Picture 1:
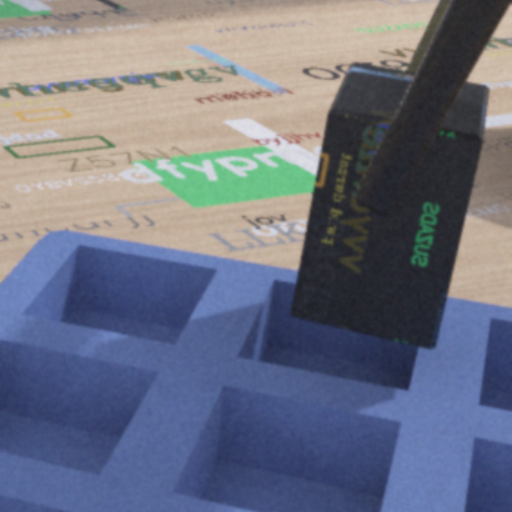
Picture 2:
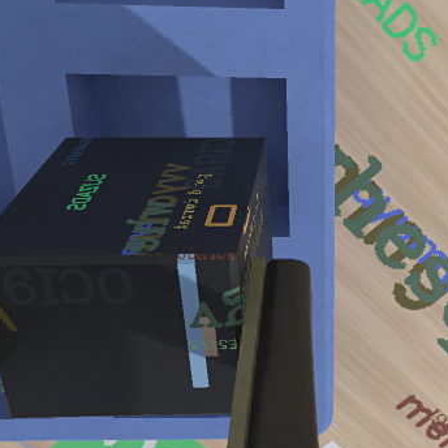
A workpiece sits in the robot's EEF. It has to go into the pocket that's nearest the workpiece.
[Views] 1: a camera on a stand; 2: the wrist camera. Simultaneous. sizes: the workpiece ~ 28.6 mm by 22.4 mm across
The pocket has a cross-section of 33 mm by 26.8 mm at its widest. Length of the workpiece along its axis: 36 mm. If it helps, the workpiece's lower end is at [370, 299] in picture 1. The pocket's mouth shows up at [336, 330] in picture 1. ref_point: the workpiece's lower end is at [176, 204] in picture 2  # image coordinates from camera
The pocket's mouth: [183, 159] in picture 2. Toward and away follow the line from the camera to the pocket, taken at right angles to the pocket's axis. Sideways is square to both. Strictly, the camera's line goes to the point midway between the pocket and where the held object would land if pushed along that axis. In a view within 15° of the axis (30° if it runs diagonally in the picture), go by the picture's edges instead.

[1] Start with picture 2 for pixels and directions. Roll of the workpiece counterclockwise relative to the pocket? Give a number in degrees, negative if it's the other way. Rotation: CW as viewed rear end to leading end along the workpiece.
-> +1
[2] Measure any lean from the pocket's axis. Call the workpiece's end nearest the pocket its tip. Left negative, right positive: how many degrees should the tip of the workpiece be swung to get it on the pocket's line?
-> 2°
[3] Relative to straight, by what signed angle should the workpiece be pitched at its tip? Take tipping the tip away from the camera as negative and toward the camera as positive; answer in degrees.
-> -3°
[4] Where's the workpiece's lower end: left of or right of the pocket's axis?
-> Right
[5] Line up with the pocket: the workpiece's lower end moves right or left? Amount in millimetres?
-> 2.2 mm left
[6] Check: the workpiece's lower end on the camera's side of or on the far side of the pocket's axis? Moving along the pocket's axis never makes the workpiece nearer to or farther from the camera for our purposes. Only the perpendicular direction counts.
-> Far side
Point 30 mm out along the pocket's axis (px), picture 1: [357, 164]
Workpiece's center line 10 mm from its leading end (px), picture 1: [381, 244]
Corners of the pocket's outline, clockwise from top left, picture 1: [274, 279], [428, 306], [408, 391], [237, 357]
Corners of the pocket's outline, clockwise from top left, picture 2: [65, 73], [286, 78], [289, 236], [87, 235]
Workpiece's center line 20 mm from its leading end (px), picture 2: [146, 271]
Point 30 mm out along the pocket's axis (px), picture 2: [137, 240]
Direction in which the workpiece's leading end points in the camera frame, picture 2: [-0.05, -0.47, 0.88]
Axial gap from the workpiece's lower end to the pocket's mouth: 6.9 mm
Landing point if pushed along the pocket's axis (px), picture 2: [184, 187]
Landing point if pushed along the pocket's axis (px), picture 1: [365, 336]
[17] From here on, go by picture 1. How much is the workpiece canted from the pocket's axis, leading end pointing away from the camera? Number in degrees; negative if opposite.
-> 0
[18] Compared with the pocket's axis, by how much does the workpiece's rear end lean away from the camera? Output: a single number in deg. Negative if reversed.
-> 0
